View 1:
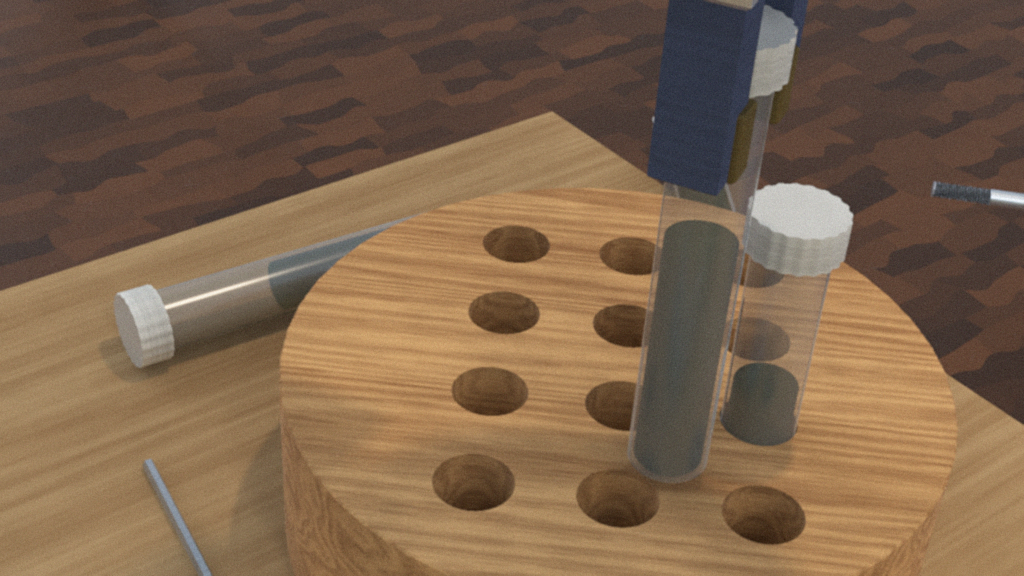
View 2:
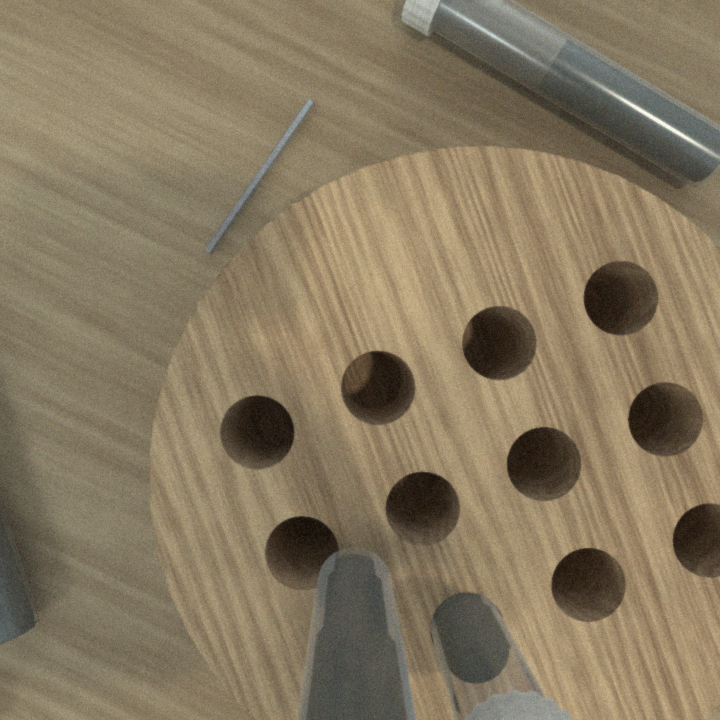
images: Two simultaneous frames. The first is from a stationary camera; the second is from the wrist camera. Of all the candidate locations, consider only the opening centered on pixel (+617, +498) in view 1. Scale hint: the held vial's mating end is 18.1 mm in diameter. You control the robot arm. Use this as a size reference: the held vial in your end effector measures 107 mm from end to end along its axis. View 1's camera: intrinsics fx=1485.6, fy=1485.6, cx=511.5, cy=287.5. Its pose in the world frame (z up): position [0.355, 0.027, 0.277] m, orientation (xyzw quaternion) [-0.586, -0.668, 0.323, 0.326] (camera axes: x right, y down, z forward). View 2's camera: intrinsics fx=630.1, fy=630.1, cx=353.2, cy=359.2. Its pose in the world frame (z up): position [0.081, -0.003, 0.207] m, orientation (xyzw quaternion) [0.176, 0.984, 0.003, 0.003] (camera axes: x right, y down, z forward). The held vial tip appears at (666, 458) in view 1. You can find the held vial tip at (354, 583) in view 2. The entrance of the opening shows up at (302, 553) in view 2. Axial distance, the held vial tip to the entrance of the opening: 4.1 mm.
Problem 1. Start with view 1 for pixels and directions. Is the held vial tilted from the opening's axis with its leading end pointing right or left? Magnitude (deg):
0°

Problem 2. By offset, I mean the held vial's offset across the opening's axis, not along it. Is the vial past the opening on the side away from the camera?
Yes

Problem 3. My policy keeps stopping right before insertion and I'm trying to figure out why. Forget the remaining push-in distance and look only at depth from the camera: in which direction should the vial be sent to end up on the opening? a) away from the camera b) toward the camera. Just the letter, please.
b
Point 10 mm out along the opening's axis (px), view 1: (622, 464)
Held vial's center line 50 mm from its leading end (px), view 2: (356, 692)
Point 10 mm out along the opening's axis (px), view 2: (298, 566)
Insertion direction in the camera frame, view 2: [0.00, -0.01, 1.00]
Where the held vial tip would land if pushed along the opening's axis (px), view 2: (354, 577)
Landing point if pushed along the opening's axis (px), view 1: (664, 472)

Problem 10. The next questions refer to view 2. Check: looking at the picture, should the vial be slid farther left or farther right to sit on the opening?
Farther left

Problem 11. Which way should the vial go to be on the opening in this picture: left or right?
left
